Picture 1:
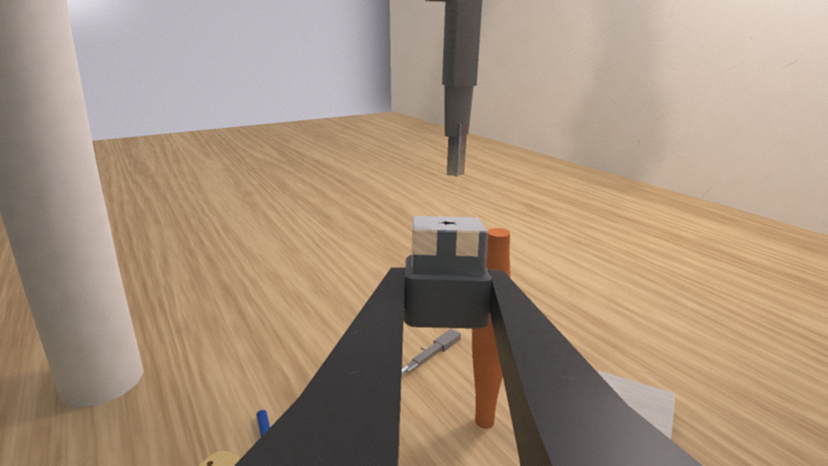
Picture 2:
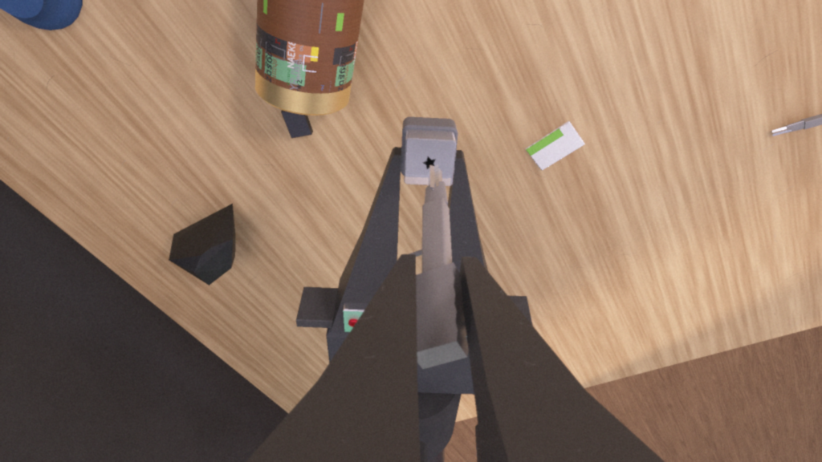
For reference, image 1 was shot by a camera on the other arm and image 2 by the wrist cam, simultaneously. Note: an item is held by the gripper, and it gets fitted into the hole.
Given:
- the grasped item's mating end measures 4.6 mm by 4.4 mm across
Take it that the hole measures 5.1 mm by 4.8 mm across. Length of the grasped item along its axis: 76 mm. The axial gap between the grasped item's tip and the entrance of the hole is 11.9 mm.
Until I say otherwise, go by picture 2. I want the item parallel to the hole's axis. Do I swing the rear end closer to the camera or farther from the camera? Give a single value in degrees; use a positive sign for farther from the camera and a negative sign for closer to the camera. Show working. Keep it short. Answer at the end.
If it were straight, the item would be seen about 21° from end-on
It's seen about 32° from end-on
Its rear end leans 32 - 21 = 11° farther from the camera, so its leading end points closer to the camera
=> -11

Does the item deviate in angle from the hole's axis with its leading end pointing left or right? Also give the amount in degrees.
Right, 2°

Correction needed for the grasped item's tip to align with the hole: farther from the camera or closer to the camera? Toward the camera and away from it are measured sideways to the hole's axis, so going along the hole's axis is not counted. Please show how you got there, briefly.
Picture 2: leading end at (434, 169), hole at (429, 163)
Picture 1: leading end at (454, 174), hole at (448, 222)
Let g be the gap along the axis, d the offset away from picture 2's camera, and s the offset to the right in picture 2
s ≈ 1.6 mm
In picture 2 it looks 2.3 mm out along the axis: 0.35 g + 0.94 d - 0.01 s = 2.3
In picture 1 it looks 12.2 mm out along the axis: 0.98 g - 0.19 d + 0.05 s = 12.2
Solving: g = 12.0 mm, d = -2.0 mm
=> Farther

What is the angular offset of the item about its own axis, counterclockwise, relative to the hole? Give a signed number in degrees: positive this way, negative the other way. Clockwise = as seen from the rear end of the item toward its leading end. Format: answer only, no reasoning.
+29
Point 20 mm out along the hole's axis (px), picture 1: (451, 141)
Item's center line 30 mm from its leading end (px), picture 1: (461, 45)
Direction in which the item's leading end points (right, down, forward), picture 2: [0.02, -0.63, 0.78]
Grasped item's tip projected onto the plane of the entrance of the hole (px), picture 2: (433, 157)
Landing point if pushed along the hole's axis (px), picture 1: (452, 221)

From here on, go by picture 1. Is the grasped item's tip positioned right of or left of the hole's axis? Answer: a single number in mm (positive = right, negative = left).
+1.1

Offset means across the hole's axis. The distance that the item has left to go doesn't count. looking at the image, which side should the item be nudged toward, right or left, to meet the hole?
left

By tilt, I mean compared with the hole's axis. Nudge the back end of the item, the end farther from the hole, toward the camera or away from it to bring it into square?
Away from it

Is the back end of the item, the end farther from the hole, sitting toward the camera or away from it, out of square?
Toward the camera
